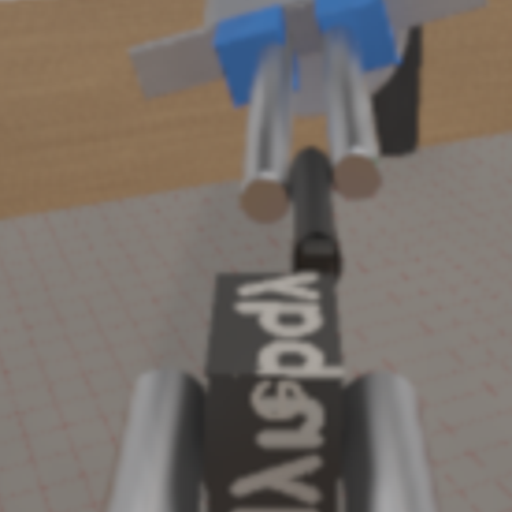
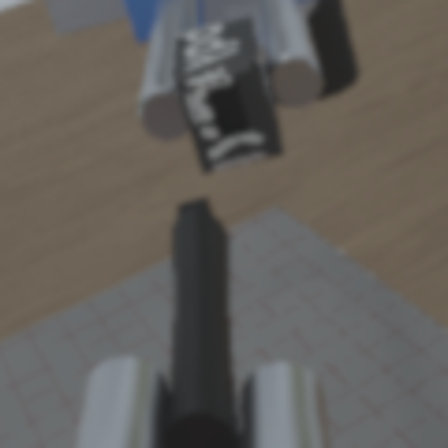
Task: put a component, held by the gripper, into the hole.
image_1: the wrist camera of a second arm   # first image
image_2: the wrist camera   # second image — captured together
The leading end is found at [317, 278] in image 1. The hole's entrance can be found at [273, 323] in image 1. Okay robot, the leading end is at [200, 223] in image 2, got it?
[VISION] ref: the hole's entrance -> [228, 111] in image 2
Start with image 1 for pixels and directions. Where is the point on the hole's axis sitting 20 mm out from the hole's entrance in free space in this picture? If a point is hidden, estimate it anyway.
[274, 260]
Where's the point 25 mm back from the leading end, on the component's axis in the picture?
[314, 225]
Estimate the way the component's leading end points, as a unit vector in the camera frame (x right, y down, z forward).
[-0.01, 0.22, -0.97]
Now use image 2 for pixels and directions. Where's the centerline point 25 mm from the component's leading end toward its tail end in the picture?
[201, 307]
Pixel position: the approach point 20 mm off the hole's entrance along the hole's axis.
[230, 151]
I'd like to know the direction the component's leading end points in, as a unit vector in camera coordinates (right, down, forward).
[-0.03, -0.36, 0.93]
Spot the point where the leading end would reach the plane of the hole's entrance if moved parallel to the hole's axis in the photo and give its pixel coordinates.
[201, 157]
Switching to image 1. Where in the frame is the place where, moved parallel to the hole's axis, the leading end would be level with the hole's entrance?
[323, 370]
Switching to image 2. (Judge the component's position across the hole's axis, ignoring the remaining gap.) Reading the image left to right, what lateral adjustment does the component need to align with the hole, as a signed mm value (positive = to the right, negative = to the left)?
+5.7 mm
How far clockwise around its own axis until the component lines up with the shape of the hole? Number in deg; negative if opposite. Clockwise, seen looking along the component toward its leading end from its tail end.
1
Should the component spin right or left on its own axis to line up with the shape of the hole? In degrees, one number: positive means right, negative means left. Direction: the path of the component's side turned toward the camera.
1
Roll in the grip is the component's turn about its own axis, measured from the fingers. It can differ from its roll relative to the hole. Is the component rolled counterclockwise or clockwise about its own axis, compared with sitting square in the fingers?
Counterclockwise
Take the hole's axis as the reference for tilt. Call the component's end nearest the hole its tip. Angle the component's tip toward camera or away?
away
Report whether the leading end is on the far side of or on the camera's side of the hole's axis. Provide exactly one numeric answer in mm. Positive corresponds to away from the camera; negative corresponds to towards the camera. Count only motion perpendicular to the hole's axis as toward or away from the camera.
10.5
